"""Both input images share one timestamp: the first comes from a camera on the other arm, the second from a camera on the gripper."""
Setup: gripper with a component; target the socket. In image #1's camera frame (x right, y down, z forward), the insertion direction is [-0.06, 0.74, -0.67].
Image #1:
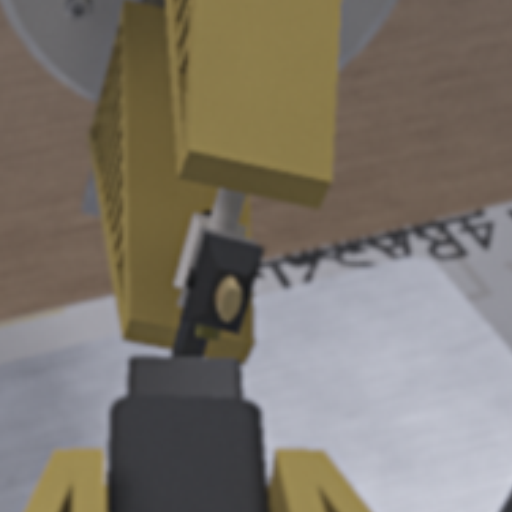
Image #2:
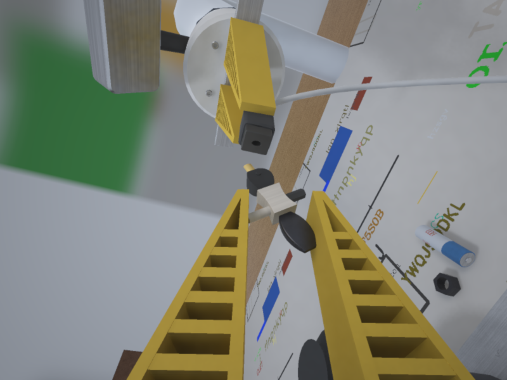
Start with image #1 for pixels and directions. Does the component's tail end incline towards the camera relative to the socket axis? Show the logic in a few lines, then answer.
Leading end at (230, 303)
30 mm back along its center line: (209, 255)
If it were straight, that would be at (220, 137)
The difference has a component of 98.8 px away from the camera
At about 6.78 px/mm, that's 98.8 / 6.78 = 14.6 mm
Its tail end leans asin(14.6 / 30) = 29° that way, so its leading end points towards the camera
Final answer: no

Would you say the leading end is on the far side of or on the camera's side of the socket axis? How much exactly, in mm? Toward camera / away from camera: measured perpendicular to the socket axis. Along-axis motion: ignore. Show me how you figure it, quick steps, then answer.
Image #1: leading end at (230, 303), socket at (180, 400)
Image #2: leading end at (247, 165), socket at (256, 143)
Let g be the gap along the axis, d the offset away from image #1's camera, and s the offset to the right in image #1
s ≈ 5.3 mm
In image #1 it looks 9.6 mm out along the axis: 0.72 g - 0.7 d + 0.02 s = 9.6
In image #2 it looks -3.8 mm across the axis (right is positive): 0.94 d - 0.35 s = -3.8
Solving: g = 11.2 mm, d = -2.1 mm
Final answer: 2.1 mm to the camera's side

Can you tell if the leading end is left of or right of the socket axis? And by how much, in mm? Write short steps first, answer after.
Leading end at (230, 303), socket at (180, 400)
Gap along the axis ≈ 11.2 mm
Pushed straight in, it lands at (235, 382)
Its miss has a component of 56.0 px right
Scale that way ≈ 10.64 px/mm
Offset = 56.0 / 10.64 = 5.3 mm
Final answer: 5.3 mm right

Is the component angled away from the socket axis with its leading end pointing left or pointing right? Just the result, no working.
right
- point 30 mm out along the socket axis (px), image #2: (256, 185)
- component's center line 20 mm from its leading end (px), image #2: (271, 197)
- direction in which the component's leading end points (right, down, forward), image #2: [-0.47, -0.65, 0.60]
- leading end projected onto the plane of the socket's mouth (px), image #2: (247, 151)

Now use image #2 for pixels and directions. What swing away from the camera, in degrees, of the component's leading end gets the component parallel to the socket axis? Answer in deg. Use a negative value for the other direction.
7

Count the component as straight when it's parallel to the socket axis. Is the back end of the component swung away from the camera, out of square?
Yes
